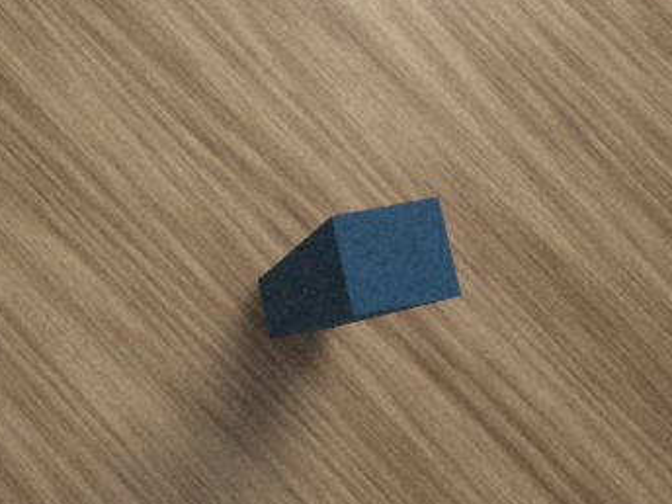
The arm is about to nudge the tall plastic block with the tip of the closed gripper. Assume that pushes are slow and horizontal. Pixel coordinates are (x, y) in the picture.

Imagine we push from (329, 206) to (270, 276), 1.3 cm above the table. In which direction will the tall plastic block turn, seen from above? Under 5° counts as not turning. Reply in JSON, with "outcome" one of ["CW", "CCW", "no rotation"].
{"outcome": "CCW"}
